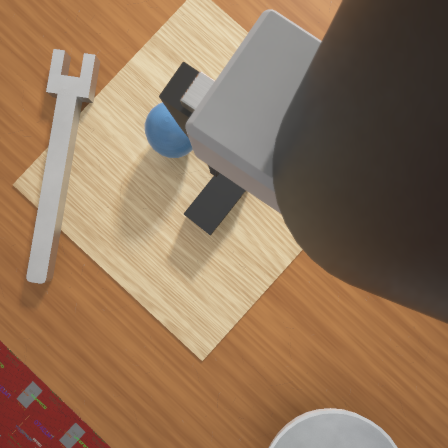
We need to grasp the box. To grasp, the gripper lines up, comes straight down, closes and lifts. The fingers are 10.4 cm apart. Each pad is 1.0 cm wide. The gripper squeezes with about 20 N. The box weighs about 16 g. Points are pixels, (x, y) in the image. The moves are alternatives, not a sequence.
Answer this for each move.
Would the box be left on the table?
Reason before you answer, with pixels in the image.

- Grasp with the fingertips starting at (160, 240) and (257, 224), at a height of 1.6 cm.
Way in: clear.
The fingers overlap it by 0.9 cm from their tips.
They meet a corner or a slope.
That's too steep for friction to hold.
Answer: Yes

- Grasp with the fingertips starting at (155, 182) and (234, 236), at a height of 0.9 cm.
Way in: clear.
The fingers overlap it by 1.5 cm from their tips.
Width at the pads: 3.8 cm
Once gripped, the pads press on it about 10° from head-on.
Weight: about 16 g
Center of mass: (218, 198), 2.4 cm horizontally from the middle of where it's gripped
The pads can hold that.
Answer: No

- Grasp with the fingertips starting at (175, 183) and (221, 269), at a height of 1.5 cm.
Way in: clear.
The fingers overlap it by 1.0 cm from their tips.
They meet a corner or a slope.
That's too steep for friction to hold.
Answer: Yes

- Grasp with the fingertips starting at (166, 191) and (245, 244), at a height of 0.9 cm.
Way in: clear.
The fingers overlap it by 1.6 cm from their tips.
Width at the pads: 3.5 cm
Once gripped, the pads press on it head-on.
Weight: about 16 g
Center of mass: (218, 198), 2.5 cm horizontally from the middle of where it's gripped
The pads can hold that.
Answer: No

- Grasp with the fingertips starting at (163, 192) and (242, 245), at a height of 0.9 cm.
Way in: clear.
The fingers overlap it by 1.5 cm from their tips.
Width at the pads: 3.6 cm
Once gripped, the pads press on it head-on.
Weight: about 16 g
Center of mass: (218, 198), 2.8 cm horizontally from the middle of where it's gripped
The pads can hold that.
Answer: No

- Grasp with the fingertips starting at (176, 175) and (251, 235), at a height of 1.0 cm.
Way in: clear.
The fingers overlap it by 1.5 cm from their tips.
Width at the pads: 3.4 cm
Once gripped, the pads press on it head-on.
Weight: about 16 g
Center of mass: (218, 198), 0.9 cm horizontally from the middle of where it's gripped
The pads can hold that.
Answer: No
